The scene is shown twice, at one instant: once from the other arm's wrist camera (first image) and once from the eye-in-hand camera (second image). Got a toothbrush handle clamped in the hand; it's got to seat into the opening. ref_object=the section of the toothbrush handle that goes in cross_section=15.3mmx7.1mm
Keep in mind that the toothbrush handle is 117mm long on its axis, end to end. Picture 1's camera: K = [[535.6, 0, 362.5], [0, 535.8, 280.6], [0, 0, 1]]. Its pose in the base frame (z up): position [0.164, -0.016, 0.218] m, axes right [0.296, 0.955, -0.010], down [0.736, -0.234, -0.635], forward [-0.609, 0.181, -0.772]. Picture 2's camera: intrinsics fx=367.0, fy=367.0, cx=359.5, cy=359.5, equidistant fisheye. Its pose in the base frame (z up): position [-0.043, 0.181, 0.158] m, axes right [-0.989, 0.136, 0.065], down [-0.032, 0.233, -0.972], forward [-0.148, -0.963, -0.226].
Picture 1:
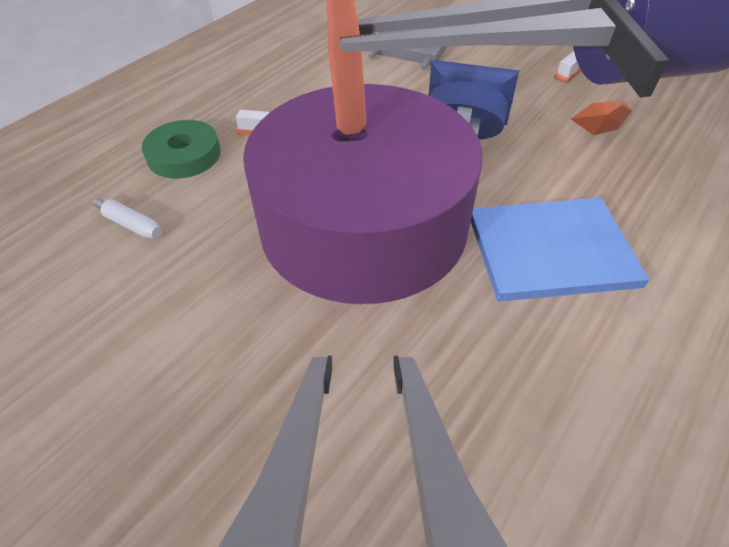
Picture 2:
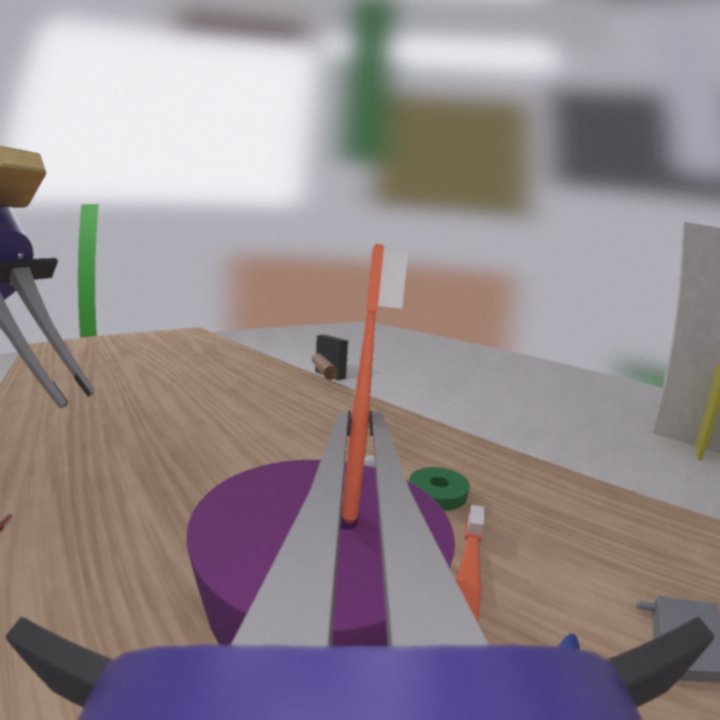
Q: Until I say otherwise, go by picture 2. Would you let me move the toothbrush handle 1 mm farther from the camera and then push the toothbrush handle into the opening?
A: Not yet. Tilt the toothbrush handle's upper end 2° left and 3° closer to the camera, pivoting on its bottom. Turn it 4° clockwise, as seen from its upper end. Then make that move, and slide it straight in.
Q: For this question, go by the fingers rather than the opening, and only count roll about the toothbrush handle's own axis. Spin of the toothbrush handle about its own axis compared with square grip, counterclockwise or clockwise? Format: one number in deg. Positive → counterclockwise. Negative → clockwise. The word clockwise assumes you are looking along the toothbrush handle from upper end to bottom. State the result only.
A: 0
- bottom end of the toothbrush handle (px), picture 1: [352, 131]
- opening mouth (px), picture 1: [349, 134]
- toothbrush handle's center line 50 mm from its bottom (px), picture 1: [343, 34]
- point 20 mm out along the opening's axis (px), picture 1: [348, 100]
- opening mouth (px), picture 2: [346, 517]
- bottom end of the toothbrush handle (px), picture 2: [349, 517]
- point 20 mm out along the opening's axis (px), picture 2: [349, 481]
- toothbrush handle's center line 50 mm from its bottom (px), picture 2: [360, 415]
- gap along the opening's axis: 1 mm
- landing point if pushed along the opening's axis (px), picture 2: [349, 519]
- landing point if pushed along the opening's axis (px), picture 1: [352, 133]
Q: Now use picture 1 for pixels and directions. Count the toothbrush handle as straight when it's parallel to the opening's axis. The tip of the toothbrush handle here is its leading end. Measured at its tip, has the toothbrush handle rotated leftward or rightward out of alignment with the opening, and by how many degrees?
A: Rightward, 3°
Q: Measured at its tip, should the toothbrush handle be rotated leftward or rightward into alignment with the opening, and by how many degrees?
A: Leftward, 3°
